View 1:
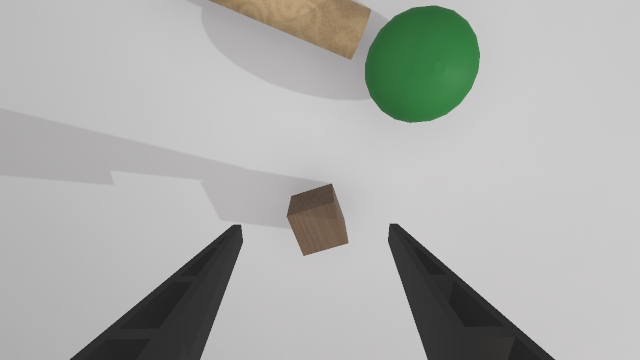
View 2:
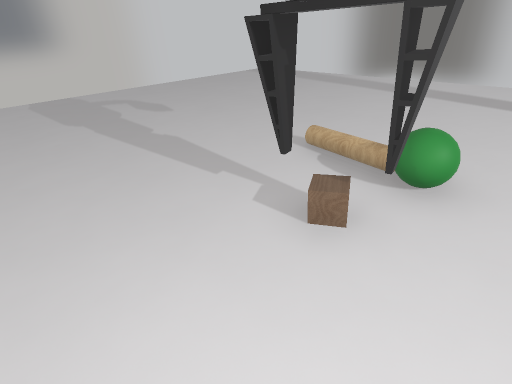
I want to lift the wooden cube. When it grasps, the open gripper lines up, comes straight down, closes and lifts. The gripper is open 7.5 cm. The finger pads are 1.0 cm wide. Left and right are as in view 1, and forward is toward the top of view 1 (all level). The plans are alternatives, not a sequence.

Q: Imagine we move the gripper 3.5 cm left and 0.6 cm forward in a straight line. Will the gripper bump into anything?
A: No.

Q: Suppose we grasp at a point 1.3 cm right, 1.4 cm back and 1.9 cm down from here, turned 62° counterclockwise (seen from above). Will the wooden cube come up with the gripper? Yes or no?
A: No

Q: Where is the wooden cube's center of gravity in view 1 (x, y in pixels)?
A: (318, 218)
